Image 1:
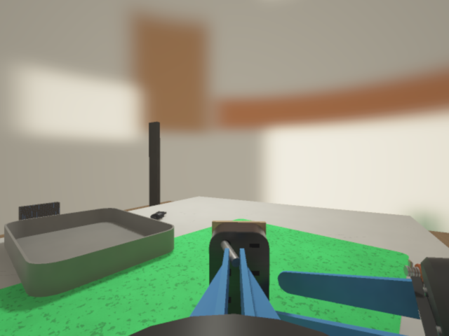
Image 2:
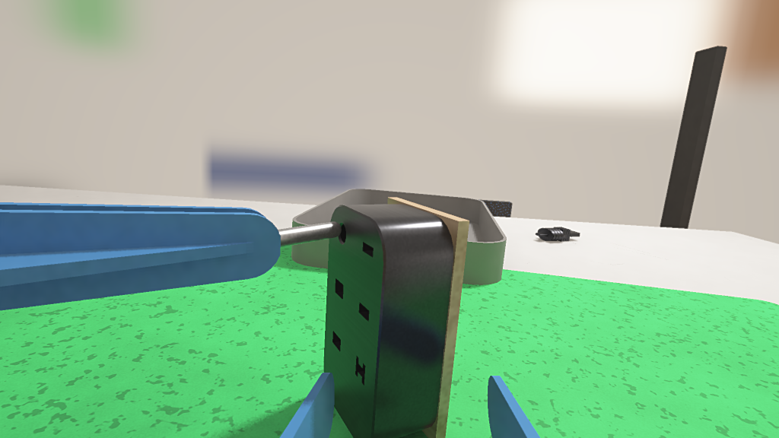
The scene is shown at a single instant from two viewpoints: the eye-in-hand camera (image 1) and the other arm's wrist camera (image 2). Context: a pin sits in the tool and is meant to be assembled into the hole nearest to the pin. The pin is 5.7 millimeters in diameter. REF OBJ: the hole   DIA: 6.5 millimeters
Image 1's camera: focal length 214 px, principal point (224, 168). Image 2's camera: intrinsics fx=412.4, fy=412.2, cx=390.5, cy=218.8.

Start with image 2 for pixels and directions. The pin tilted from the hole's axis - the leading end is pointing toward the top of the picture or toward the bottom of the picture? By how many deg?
up, 5 deg
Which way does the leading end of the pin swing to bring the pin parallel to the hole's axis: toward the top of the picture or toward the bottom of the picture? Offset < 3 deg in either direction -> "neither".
down
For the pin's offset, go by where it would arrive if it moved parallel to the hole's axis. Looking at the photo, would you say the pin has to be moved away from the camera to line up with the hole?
No
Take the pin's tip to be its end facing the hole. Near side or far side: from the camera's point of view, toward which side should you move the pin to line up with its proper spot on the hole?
Near side
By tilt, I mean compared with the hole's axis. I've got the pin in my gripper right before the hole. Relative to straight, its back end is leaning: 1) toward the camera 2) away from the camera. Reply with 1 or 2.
1
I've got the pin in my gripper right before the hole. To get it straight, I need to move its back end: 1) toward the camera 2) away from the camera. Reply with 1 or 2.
2
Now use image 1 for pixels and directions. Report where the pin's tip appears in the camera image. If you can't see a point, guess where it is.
(223, 243)
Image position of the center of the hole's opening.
(225, 244)
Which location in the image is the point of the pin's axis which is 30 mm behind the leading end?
(235, 261)
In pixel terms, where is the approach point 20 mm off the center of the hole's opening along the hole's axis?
(224, 256)
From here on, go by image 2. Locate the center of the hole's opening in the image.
(341, 233)
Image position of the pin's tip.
(339, 228)
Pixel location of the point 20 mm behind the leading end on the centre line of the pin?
(291, 236)
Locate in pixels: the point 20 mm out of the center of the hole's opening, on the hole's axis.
(286, 236)
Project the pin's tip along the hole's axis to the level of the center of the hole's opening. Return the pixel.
(340, 228)
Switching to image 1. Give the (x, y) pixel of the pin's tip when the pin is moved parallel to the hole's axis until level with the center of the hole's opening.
(223, 243)
